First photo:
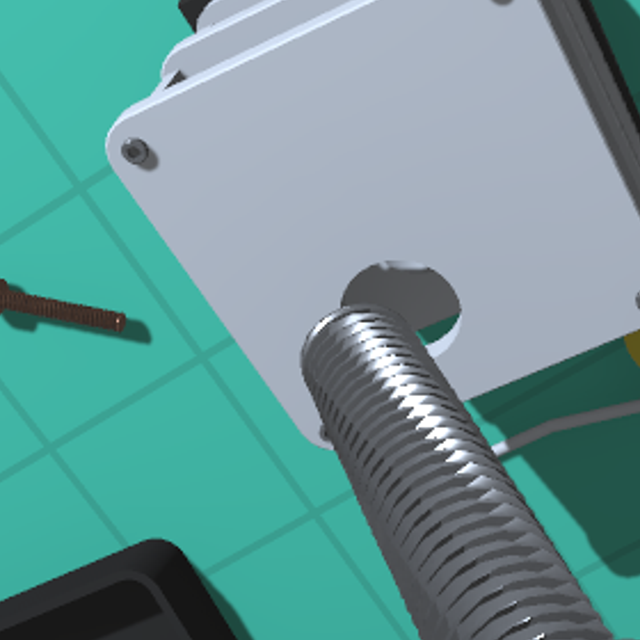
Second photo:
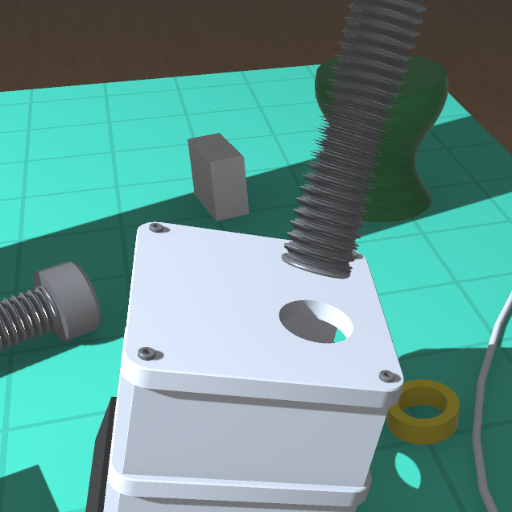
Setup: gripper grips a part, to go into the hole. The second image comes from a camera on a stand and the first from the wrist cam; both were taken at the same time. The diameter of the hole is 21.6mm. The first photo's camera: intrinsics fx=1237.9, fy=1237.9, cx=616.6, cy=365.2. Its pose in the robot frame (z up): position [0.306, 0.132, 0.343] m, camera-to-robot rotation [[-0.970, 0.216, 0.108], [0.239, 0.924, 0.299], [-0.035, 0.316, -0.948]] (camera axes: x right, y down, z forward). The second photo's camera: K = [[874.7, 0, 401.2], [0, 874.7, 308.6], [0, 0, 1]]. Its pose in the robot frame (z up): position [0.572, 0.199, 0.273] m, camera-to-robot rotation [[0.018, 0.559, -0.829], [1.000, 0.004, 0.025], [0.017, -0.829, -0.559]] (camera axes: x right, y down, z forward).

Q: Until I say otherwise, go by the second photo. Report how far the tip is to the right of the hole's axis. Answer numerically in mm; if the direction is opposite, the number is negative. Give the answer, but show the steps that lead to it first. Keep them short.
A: Tip at [315, 268], hole at [316, 321]
Gap along the axis ≈ 19.1 mm
Pushed straight in, it lands at [301, 326]
Its miss has a component of 13.5 px left
Scale that way ≈ 3.55 px/mm
Offset = 13.5 / 3.55 = 3.8 mm
Answer: -3.8
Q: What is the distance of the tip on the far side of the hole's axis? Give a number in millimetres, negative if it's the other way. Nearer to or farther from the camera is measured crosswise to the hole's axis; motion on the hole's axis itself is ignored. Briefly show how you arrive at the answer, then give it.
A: The second photo: tip at [315, 268], hole at [316, 321]
The first photo: tip at [358, 354], hole at [401, 313]
Let g be the gap along the axis, d the offset away from the second photo's camera, and s the offset to the right in the second photo
s ≈ -3.8 mm
In the second photo it looks 13.7 mm out along the axis: 0.85 g + 0.53 d = 13.7
In the first photo it looks -5.7 mm across the axis (right is positive): 0.92 d + 0.4 s = -5.7
Solving: g = 19.0 mm, d = -4.5 mm
Answer: -4.5
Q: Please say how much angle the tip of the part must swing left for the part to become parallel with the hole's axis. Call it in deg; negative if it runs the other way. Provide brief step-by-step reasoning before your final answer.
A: Tip at [315, 268]
50 mm back along its center line: [365, 85]
If it were straight, that would be at [358, 92]
The difference has a component of 5.1 px right
At about 4.01 px/mm, that's 5.1 / 4.01 = 1.3 mm
Its rear end leans asin(1.3 / 50) = 1° that way, so its tip points left
Answer: -1
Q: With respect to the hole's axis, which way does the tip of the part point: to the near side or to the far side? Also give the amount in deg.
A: 20 degrees to the near side
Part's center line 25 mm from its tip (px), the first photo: [399, 428]
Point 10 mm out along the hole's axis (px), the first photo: [396, 341]
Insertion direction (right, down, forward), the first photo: [-0.07, -0.52, 0.85]
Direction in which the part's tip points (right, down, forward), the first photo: [-0.41, -0.45, 0.80]
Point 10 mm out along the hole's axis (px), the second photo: [323, 291]
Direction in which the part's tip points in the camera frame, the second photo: [-0.28, 0.95, 0.17]
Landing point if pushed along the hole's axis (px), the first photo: [370, 300]
